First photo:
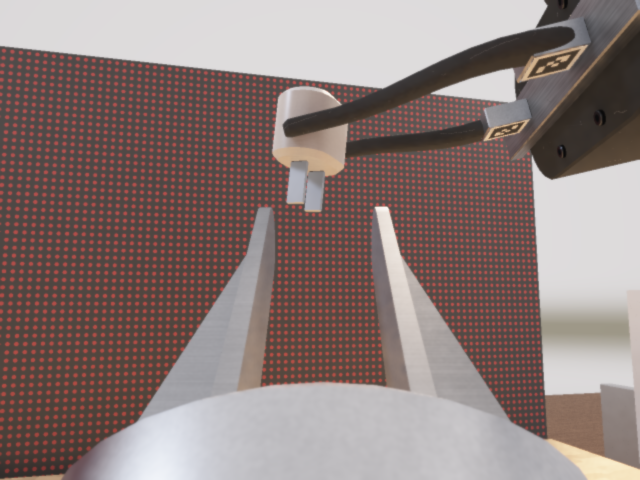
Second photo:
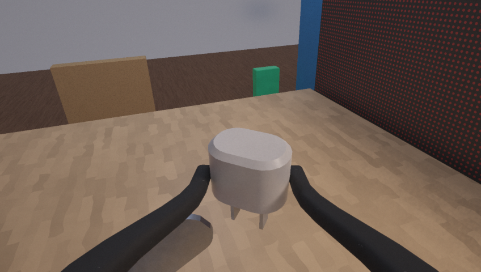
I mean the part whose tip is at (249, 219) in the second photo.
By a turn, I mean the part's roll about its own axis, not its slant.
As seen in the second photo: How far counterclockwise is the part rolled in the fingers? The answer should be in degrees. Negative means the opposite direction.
-22
